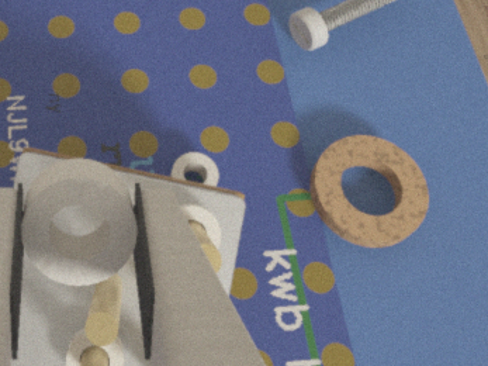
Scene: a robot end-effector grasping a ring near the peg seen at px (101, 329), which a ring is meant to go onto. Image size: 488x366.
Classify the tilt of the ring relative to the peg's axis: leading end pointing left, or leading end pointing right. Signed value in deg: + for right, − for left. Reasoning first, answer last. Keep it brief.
Leading end at (78, 209)
10 mm back along its center line: (79, 233)
If it were straight, that would be at (73, 215)
The difference has a component of 5.2 px right
At about 6.02 px/mm, that's 5.2 / 6.02 = 0.9 mm
Its tail end leans asin(0.9 / 10) = 5° that way, so its leading end points left
Answer: -5
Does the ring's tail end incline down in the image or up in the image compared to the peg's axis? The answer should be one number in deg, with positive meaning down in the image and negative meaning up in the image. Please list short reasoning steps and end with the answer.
Leading end at (78, 209)
10 mm back along its center line: (79, 233)
If it were straight, that would be at (73, 215)
The difference has a component of 19.0 px down in the image
At about 6.15 px/mm, that's 19.0 / 6.15 = 3.1 mm
Its tail end leans asin(3.1 / 10) = 18° that way, so its leading end points up in the image
Answer: +18
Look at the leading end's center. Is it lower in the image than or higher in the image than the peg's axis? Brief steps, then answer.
Leading end at (78, 209), peg at (101, 329)
Gap along the axis ≈ 81.4 mm
Pushed straight on, it lands at (99, 180)
Its miss has a component of 148.4 px up in the image
Scale that way ≈ 3.75 px/mm
Offset = 148.4 / 3.75 = 39.6 mm
Answer: higher
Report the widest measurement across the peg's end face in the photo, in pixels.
34 px
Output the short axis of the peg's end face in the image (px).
33 px
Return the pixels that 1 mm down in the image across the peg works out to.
3.8
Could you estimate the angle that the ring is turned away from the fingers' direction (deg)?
15°
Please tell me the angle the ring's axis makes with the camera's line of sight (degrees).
23°
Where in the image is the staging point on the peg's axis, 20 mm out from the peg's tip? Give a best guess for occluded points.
(98, 348)
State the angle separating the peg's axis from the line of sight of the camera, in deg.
13°
